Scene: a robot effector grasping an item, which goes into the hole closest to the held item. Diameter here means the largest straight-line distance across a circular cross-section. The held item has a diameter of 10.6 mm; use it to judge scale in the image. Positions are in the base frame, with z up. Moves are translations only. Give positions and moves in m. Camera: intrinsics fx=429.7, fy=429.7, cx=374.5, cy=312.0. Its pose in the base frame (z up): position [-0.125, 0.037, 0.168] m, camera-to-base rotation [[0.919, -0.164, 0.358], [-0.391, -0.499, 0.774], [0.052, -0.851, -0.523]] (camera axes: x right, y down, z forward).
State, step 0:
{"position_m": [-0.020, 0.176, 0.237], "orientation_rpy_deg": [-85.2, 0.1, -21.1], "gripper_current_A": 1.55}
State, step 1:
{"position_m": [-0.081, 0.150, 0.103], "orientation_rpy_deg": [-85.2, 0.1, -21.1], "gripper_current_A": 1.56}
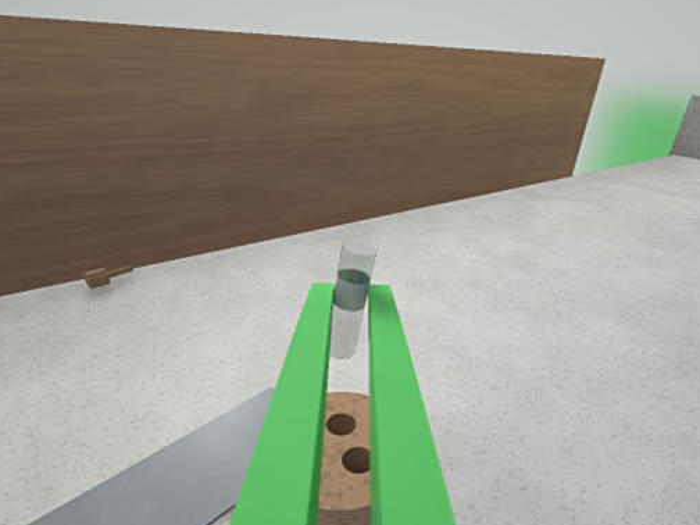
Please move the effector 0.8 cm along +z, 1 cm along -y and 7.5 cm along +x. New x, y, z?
[-0.006, 0.140, 0.111]
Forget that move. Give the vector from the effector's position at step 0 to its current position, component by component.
[-0.061, -0.026, -0.134]
